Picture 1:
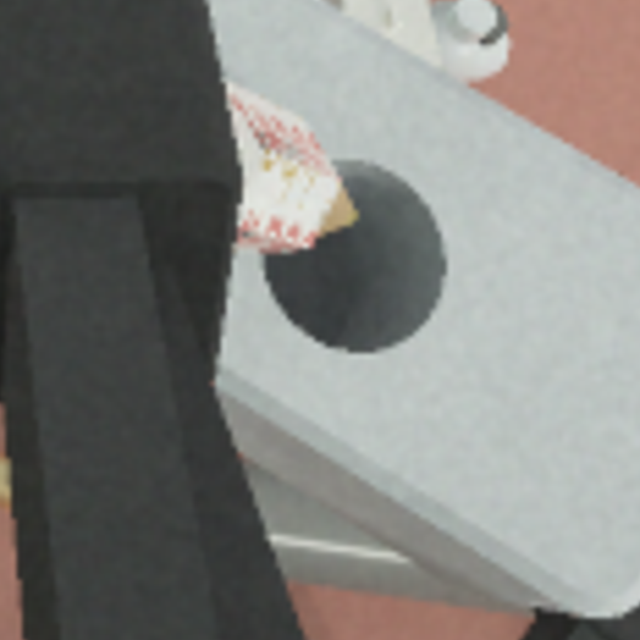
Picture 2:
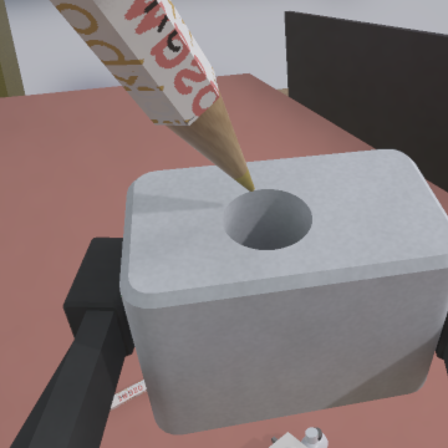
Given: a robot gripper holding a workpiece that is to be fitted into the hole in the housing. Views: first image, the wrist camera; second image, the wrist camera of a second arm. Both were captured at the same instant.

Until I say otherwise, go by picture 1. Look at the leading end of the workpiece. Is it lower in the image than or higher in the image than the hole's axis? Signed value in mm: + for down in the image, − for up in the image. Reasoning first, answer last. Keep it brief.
Leading end at x=350, y=215, hole at x=353, y=254
Gap along the axis ≈ 4.3 mm
Pushed straight in, it lands at x=337, y=221
Its miss has a component of 33.3 px up in the image
Scale that way ≈ 15.41 px/mm
Offset = 33.3 / 15.41 = 2.2 mm
Answer: -2.2

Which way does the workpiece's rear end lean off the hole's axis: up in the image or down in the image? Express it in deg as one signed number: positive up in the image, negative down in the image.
1

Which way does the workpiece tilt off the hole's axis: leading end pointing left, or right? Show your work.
Leading end at x=350, y=215
20 mm back along its center line: x=266, y=182
If it were straight, that would be at x=422, y=182
The difference has a component of 148.8 px left
At about 16.82 px/mm, that's 148.8 / 16.82 = 8.8 mm
Its rear end leans asin(8.8 / 20) = 26° that way, so its leading end points right
Answer: right
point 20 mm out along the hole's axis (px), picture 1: x=424, y=227
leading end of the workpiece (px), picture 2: x=251, y=189
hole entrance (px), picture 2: x=267, y=217
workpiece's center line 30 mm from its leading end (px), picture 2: x=129, y=20
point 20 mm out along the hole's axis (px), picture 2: x=266, y=90
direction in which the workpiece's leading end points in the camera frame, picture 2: [0.31, 0.54, 0.79]
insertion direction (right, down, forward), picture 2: [-0.03, 0.79, 0.61]
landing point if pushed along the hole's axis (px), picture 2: x=252, y=212
